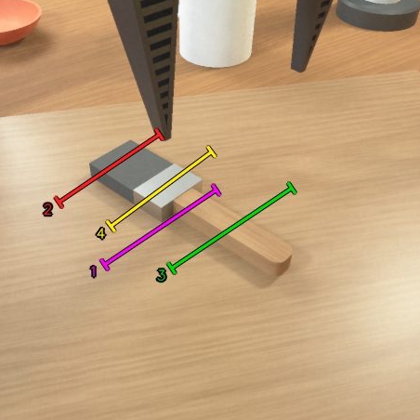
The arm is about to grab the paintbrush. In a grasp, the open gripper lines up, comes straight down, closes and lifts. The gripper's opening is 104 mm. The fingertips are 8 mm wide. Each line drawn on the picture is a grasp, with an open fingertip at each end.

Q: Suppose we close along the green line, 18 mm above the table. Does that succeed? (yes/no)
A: no
